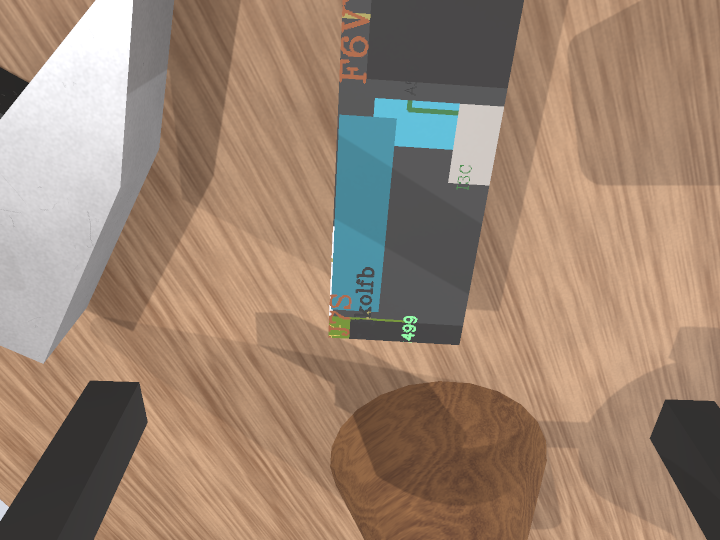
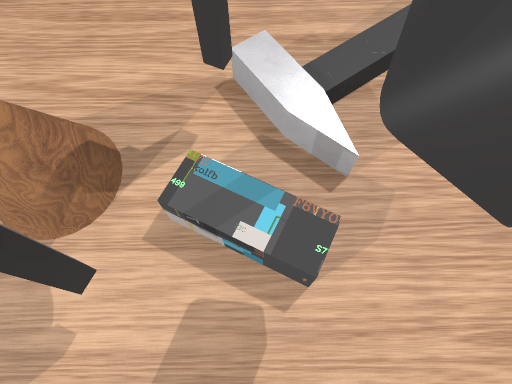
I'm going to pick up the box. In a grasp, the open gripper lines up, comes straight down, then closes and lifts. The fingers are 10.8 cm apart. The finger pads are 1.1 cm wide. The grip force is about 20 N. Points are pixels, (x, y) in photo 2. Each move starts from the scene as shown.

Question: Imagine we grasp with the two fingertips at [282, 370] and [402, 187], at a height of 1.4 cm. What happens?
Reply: The fingers miss it, and close on air.

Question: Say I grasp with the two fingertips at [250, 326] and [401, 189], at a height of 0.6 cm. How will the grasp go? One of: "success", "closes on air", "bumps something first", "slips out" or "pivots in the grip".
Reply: slips out

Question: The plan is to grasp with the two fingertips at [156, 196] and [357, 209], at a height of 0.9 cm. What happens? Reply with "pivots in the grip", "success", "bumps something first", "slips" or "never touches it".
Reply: slips

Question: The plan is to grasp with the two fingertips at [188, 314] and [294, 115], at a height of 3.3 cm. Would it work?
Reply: No.

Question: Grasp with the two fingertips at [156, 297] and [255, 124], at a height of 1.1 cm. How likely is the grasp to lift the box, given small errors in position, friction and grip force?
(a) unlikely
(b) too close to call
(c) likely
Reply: c

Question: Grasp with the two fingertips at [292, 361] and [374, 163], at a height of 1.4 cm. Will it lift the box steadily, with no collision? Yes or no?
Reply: No

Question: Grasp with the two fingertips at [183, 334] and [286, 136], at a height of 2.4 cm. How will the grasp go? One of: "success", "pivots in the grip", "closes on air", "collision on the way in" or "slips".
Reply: success
